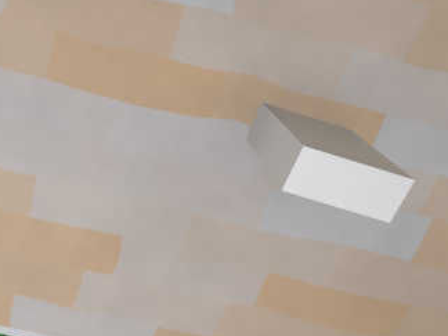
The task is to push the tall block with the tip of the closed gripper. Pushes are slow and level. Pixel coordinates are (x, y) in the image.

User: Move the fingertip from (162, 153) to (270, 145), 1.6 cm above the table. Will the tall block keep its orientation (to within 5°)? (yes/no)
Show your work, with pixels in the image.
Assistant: In the image, it goes mostly right.
The center of mass is at (320, 157). Projected to the push's height, it's at (307, 143).
The push's line passes through the center of mass.
Pushing right, through the center of mass, slides it with almost no turn.
Answer: yes
